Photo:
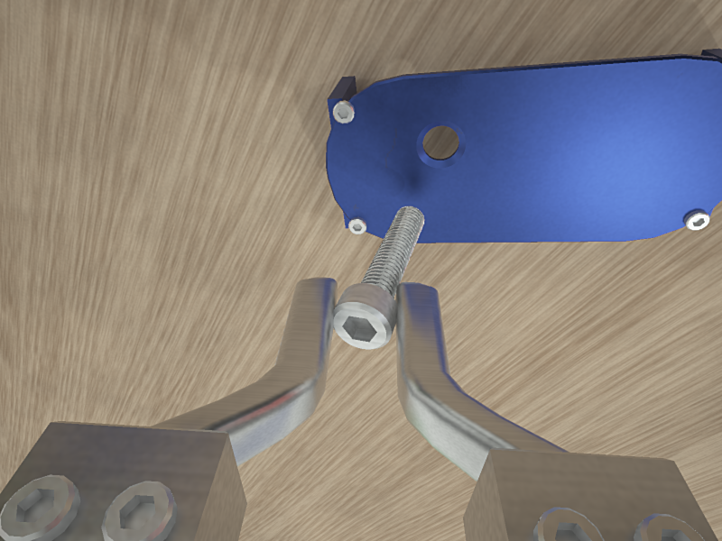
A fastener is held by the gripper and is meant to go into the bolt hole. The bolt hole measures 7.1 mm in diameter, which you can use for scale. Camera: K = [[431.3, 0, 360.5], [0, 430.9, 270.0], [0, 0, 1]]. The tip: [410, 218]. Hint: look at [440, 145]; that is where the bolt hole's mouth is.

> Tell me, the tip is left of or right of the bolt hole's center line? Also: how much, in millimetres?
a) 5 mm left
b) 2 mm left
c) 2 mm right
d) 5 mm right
a
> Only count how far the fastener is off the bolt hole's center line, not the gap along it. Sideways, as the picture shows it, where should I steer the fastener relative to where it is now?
Further right
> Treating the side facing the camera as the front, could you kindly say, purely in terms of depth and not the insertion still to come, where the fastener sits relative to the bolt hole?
Behind it
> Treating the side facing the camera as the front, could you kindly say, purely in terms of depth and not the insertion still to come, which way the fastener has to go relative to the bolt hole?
Toward the front
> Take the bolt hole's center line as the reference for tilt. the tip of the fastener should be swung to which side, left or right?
left
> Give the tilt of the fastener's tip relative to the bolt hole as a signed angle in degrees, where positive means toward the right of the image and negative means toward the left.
+11°
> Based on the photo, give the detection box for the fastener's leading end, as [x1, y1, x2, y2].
[396, 205, 424, 230]
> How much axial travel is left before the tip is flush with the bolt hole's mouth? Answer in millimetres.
8 mm
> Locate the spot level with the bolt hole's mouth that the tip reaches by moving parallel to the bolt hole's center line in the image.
[412, 200]
